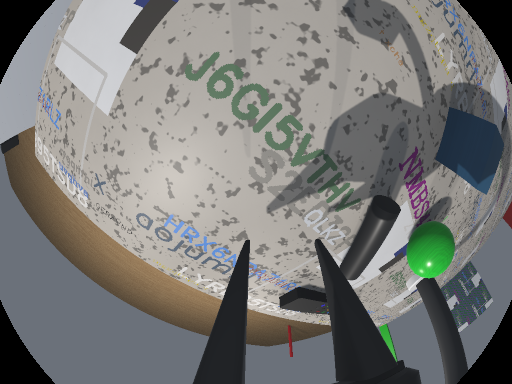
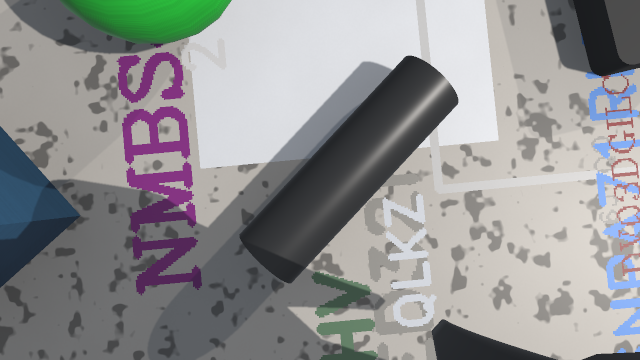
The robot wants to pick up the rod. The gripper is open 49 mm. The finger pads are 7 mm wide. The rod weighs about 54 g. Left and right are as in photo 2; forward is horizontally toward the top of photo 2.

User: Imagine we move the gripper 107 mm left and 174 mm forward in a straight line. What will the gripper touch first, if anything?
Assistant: The rod
